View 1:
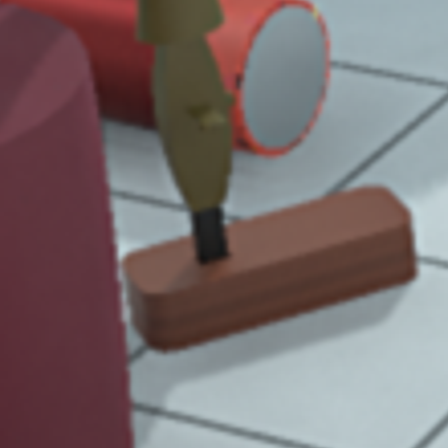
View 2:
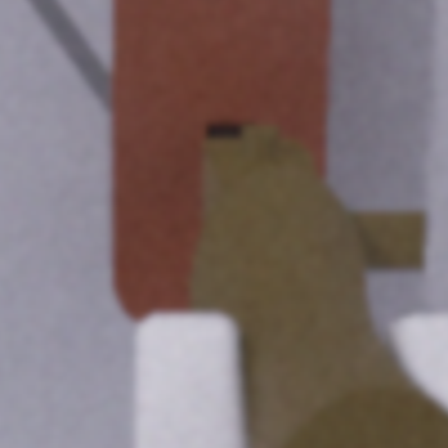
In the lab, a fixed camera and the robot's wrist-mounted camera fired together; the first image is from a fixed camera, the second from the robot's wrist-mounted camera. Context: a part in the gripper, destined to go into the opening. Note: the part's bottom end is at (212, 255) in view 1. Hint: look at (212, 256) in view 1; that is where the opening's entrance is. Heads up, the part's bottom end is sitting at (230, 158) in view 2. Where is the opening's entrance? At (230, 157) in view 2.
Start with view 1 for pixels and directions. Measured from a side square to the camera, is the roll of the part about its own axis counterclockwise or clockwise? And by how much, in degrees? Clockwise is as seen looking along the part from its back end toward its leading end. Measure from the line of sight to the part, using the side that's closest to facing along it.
Unclear from this view: probably between 7 deg clockwise and 57 deg counterclockwise. I'd look again from closer, or from another side.

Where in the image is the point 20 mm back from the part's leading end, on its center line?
(195, 135)

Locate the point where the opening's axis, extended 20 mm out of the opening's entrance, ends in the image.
(195, 136)

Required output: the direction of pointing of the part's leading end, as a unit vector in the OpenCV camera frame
[0.05, 0.88, 0.47]

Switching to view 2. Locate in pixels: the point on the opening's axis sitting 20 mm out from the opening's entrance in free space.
(252, 218)

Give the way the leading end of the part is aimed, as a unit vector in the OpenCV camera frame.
[-0.02, -0.28, 0.96]

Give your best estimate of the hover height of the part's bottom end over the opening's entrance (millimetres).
0.1

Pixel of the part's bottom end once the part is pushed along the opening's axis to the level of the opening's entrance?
(230, 157)

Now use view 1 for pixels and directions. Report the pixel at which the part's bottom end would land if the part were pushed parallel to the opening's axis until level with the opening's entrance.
(212, 256)
